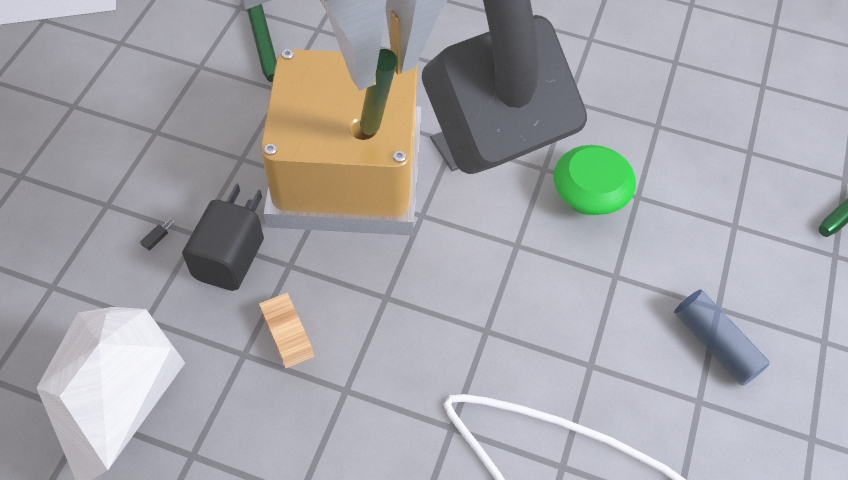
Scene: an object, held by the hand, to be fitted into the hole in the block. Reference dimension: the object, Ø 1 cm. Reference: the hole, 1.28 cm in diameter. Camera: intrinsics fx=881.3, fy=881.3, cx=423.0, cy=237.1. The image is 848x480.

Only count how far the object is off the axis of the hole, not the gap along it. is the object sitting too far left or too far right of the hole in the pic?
too far right

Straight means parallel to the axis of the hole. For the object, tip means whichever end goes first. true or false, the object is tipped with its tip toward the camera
false

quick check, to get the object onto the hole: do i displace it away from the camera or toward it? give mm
away from the camera, 6.7 mm

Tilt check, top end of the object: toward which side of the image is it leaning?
Right
